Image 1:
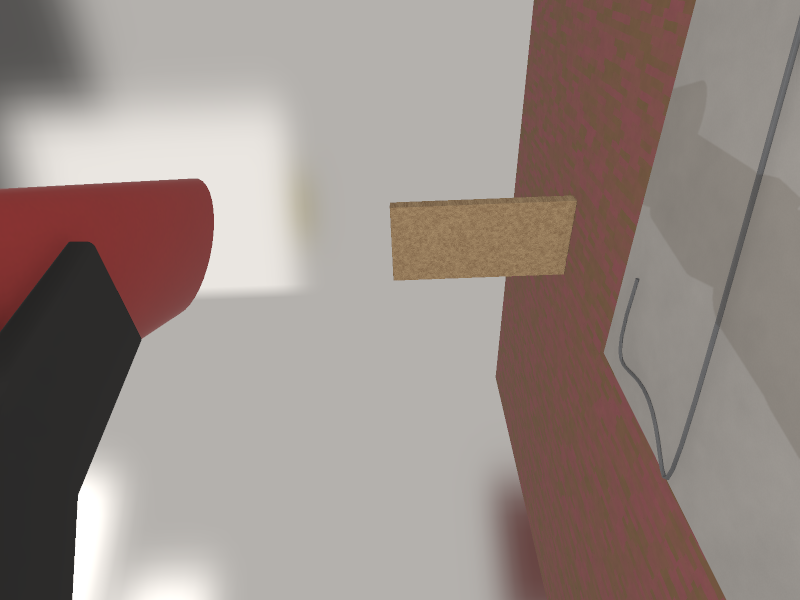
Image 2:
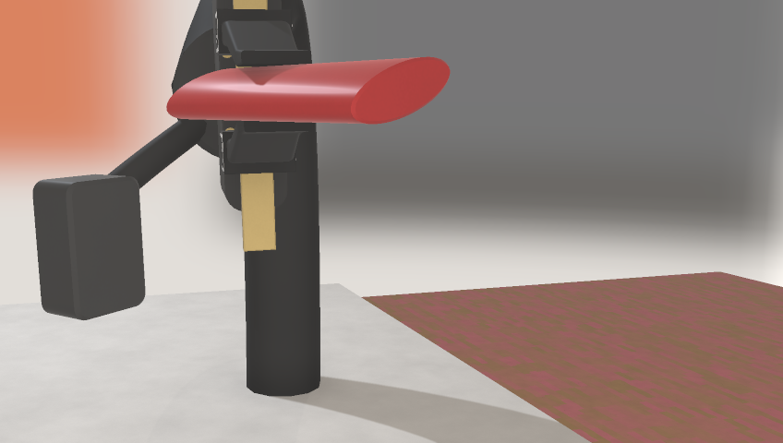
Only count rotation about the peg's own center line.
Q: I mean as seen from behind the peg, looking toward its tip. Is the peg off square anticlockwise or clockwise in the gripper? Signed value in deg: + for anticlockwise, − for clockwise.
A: -17
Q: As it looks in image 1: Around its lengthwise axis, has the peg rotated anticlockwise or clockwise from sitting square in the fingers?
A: Clockwise
